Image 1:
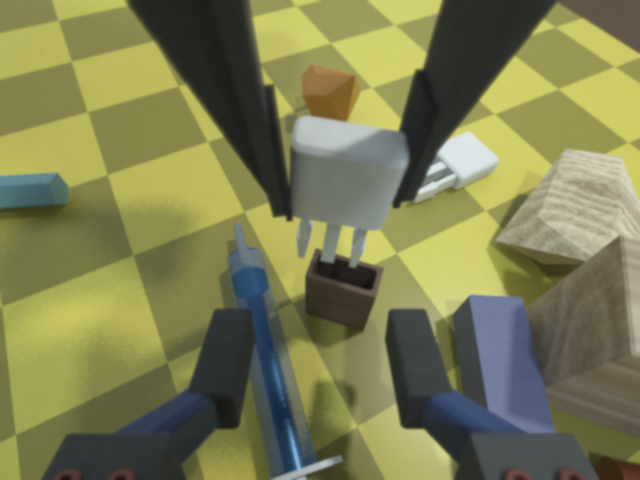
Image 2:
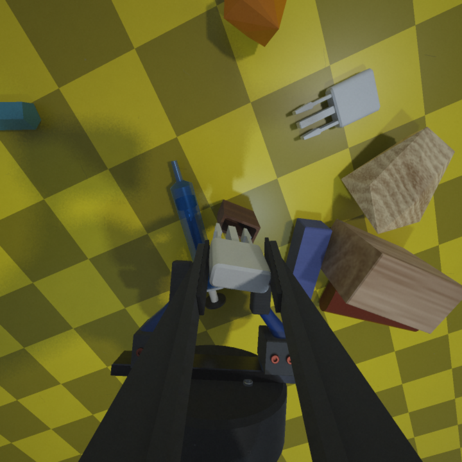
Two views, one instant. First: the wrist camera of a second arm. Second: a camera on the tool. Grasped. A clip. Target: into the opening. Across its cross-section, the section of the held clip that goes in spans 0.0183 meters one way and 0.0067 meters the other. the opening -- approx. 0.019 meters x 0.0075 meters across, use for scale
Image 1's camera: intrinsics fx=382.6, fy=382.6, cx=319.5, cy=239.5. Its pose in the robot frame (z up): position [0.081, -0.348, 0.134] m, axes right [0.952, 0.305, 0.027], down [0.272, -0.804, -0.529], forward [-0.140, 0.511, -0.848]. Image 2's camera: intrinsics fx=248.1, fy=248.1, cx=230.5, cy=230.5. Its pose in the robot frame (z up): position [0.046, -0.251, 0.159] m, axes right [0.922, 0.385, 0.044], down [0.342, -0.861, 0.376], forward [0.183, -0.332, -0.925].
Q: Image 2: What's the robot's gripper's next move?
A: Swing the clip's tail end 3° to the left, pivoting on its leading end. Twist it 9° clockwise, as seen from its tail end. Move the clip 4.8 mm to the right and 2.9 mm further from the camera. Then slide it straight in.
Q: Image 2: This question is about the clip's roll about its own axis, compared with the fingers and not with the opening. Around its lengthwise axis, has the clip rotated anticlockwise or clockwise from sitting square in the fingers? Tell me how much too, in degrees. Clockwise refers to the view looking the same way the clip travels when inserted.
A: 16° clockwise
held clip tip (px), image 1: (328, 252)
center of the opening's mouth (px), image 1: (344, 271)
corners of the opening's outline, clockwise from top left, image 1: (318, 253), (378, 270), (372, 291), (311, 273)
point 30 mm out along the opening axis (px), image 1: (355, 213)
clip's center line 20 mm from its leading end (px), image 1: (336, 211)
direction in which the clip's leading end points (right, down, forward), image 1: [-0.08, 0.51, 0.85]
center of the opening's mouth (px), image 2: (238, 229)
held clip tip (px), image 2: (230, 231)
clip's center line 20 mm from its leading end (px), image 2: (234, 249)
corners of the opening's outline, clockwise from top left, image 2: (225, 217), (257, 229), (251, 240), (220, 229)
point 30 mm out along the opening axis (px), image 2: (243, 254)
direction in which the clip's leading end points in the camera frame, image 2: [-0.10, -0.39, 0.91]
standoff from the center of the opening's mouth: 8.8 mm
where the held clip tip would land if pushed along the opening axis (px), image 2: (229, 225)
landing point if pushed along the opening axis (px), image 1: (327, 266)
